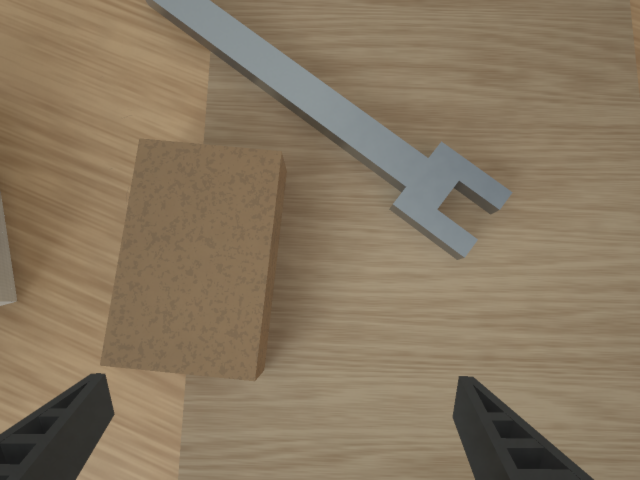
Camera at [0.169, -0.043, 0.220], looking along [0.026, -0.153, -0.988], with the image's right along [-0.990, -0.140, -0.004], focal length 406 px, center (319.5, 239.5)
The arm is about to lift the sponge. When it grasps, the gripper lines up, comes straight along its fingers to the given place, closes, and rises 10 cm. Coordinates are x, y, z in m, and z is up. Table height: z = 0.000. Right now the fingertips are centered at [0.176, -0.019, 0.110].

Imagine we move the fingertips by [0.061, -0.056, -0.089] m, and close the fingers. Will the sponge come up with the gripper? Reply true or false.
true

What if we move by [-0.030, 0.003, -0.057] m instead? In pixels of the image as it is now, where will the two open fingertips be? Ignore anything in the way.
[257, 381] and [483, 382]

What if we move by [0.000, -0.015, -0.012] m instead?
[142, 330] and [447, 332]
